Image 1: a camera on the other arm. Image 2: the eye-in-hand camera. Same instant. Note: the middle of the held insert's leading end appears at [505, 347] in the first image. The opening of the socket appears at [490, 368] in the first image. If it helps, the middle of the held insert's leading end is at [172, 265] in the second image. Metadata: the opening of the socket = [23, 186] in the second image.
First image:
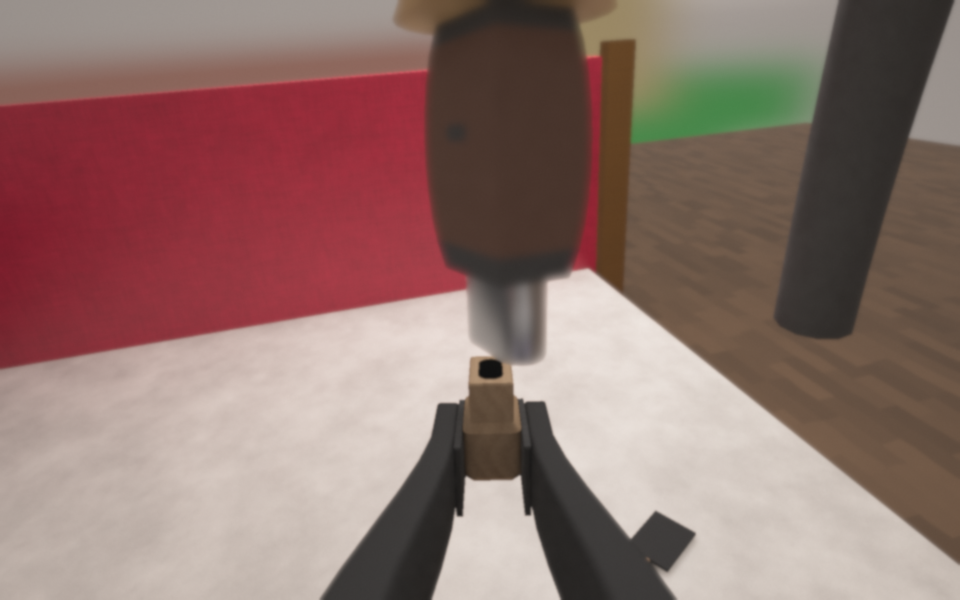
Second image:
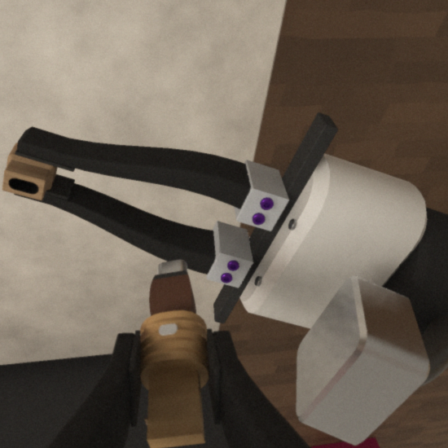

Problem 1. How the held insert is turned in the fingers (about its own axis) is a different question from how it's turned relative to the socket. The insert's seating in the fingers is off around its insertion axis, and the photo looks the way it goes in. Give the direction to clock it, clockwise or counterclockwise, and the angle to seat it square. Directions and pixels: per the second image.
clockwise, 10°
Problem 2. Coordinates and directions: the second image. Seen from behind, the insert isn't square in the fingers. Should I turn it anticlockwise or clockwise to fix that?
clockwise
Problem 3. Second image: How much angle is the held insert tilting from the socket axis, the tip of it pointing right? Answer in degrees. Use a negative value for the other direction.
0
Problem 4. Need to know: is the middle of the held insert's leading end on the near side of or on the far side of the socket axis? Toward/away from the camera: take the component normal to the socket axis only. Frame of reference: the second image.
far side
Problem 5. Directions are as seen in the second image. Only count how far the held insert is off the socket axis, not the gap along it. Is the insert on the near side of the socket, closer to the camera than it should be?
No
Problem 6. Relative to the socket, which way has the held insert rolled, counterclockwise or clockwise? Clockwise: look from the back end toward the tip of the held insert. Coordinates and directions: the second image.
counterclockwise
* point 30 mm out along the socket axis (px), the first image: [487, 237]
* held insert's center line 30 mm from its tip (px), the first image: [501, 40]
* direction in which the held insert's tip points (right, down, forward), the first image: [0.03, 0.96, 0.28]
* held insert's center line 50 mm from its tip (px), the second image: [174, 379]
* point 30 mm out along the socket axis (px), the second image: [2, 230]
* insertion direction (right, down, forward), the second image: [-0.02, -0.61, 0.79]
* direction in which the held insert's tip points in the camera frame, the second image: [-0.01, -0.61, 0.79]
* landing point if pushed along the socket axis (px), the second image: [170, 221]
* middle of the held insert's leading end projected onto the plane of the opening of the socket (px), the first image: [508, 571]
